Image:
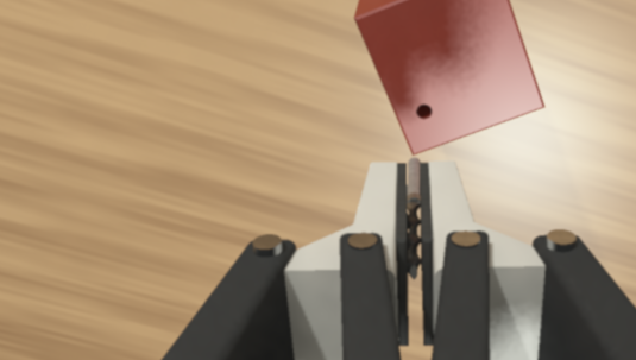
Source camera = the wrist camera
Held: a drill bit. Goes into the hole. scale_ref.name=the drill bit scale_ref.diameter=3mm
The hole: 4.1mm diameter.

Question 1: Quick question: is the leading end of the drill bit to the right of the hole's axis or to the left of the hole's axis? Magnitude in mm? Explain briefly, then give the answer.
Leading end at (414, 162), hole at (424, 111)
Gap along the axis ≈ 19.1 mm
Pushed straight in, it lands at (413, 133)
Its miss has a component of 11.3 px left
Scale that way ≈ 3.91 px/mm
Offset = 11.3 / 3.91 = 2.9 mm
Answer: 2.9 mm left

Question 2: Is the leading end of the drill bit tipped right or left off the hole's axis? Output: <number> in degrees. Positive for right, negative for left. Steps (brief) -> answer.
Leading end at (414, 162)
30 mm back along its center line: (414, 223)
If it were straight, that would be at (415, 223)
The difference has a component of 1.5 px left
At about 5.04 px/mm, that's 1.5 / 5.04 = 0.3 mm
Its back end leans asin(0.3 / 30) = 1° that way, so its leading end points right
Answer: 1

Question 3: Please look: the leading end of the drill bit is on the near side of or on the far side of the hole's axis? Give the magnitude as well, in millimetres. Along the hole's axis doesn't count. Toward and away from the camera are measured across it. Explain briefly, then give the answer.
Leading end at (414, 162), hole at (424, 111)
Gap along the axis ≈ 19.1 mm
Pushed straight in, it lands at (413, 133)
Its miss has a component of 21.0 px to the far side
Scale that way ≈ 3.68 px/mm
Offset = 21.0 / 3.68 = 5.7 mm
Answer: 5.7 mm to the far side
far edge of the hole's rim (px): (424, 119)
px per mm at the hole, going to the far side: 3.7
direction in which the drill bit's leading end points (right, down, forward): [0.00, -0.44, 0.90]
